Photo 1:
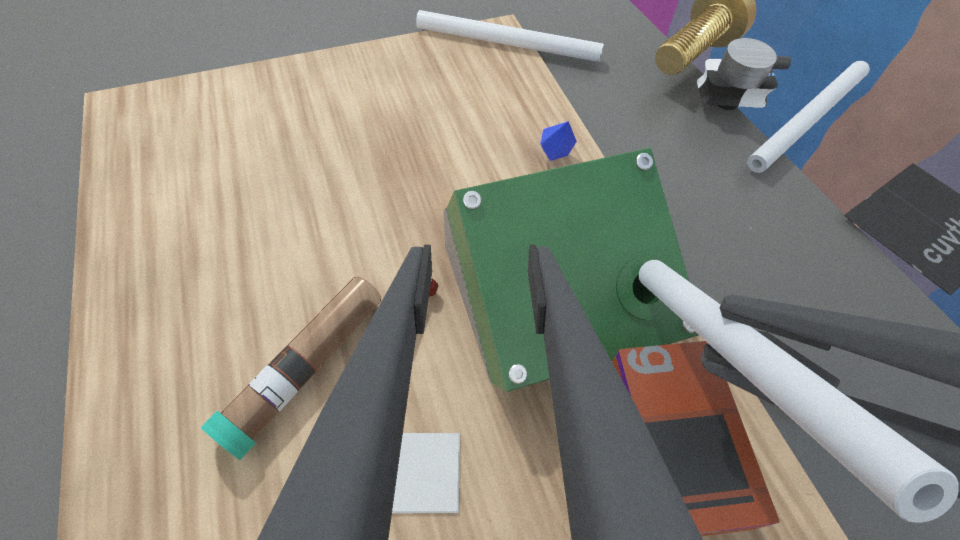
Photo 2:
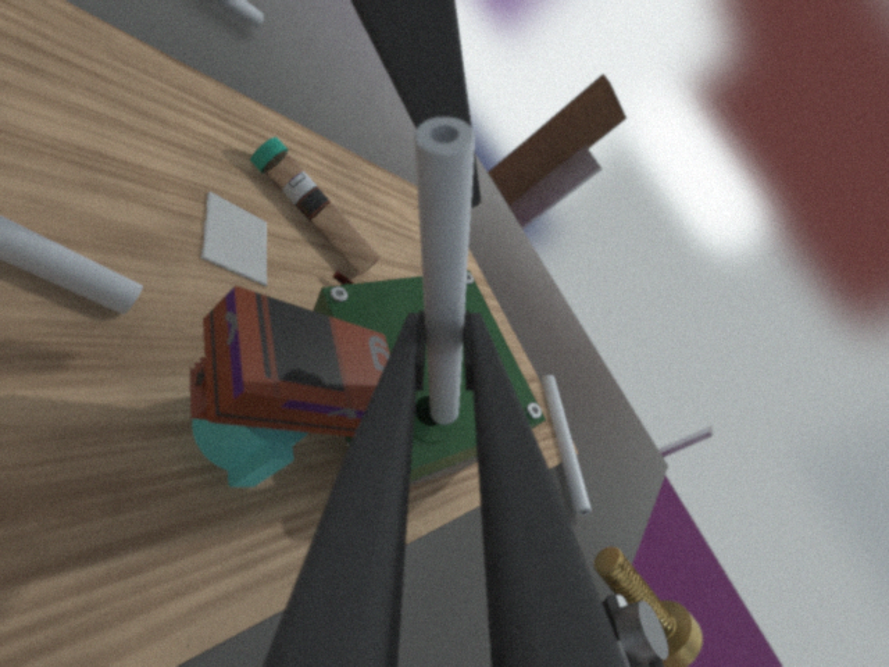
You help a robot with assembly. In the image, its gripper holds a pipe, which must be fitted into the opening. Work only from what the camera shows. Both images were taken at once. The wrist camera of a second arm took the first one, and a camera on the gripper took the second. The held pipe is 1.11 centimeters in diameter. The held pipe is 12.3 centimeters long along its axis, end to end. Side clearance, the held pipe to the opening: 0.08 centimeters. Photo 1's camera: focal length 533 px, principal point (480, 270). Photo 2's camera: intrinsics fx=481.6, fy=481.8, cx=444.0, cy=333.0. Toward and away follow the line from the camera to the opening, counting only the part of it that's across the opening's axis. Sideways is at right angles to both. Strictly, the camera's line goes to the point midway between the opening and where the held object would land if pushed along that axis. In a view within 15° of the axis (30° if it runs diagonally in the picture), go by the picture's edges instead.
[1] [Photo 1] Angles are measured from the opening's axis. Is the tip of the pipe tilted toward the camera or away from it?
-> away
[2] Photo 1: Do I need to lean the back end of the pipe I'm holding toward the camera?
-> No.
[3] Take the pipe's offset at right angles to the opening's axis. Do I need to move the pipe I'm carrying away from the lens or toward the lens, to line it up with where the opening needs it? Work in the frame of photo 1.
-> I need to move it toward the lens.
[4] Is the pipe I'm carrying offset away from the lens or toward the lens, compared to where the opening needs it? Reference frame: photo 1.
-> It's offset away from the lens.
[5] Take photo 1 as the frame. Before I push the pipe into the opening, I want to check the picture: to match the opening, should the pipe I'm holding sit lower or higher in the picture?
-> lower
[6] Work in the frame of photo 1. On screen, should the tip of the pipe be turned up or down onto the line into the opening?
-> down
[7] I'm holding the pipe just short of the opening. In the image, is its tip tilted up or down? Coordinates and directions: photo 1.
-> Up
